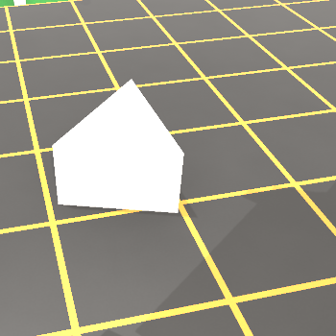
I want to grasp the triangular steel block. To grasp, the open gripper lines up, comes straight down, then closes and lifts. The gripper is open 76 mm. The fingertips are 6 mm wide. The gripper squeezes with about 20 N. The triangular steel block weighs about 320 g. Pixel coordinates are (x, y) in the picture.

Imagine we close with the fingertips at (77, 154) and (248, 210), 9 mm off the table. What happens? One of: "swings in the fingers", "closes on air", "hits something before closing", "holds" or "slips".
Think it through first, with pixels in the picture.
Way in: clear.
The fingers overlap it by 20 mm from their tips.
Width at the pads: 44 mm
Once gripped, the pads press on it head-on.
Weight: about 320 g
Center of mass: (122, 152), 8 mm horizontally from the middle of where it's gripped
The pads can hold that.
Answer: holds
